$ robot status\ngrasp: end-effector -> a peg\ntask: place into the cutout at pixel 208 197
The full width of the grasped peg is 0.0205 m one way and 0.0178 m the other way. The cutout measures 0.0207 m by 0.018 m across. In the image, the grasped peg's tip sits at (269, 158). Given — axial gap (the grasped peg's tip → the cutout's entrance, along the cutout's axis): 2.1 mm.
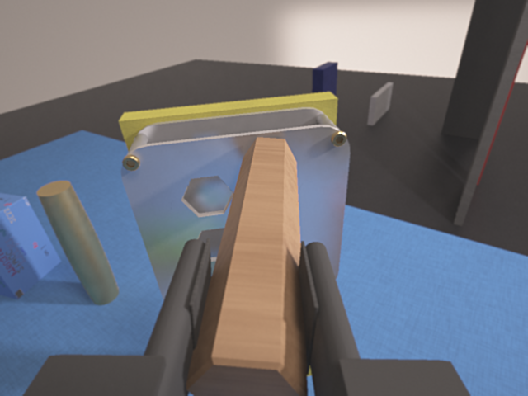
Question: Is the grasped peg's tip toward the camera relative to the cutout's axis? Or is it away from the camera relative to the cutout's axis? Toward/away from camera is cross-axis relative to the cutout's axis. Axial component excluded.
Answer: toward

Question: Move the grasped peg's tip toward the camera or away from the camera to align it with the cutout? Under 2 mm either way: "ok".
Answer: away

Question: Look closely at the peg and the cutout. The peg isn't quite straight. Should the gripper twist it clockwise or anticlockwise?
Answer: anticlockwise

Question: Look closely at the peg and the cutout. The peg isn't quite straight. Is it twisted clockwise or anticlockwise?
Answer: clockwise

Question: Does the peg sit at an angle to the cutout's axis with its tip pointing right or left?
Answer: right

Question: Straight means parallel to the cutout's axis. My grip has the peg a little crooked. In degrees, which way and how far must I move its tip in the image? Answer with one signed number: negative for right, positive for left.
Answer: 11.8°
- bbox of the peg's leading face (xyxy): [246, 138, 292, 178]
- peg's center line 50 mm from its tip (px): (260, 245)
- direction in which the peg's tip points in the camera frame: [0.06, -0.54, 0.84]
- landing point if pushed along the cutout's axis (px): (268, 156)
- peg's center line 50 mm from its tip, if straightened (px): (300, 244)
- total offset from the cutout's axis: 29.9 mm
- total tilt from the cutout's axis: 11.8°
